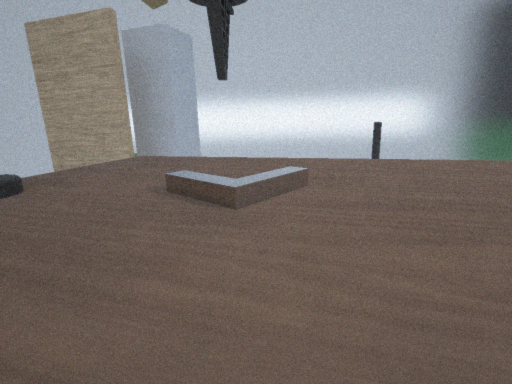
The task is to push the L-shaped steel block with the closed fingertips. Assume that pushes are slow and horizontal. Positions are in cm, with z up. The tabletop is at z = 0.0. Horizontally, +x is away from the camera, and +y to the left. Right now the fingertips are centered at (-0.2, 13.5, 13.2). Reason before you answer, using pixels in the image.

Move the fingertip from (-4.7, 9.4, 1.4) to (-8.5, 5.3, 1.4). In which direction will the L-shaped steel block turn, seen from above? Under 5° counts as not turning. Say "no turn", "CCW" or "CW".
Center of mass: (237, 185)
Path: (257, 176) to (294, 181)
Looking along the push, its line passes 3.9 cm left of the center of mass.
Pushing on the left turns it clockwise.
Answer: CW
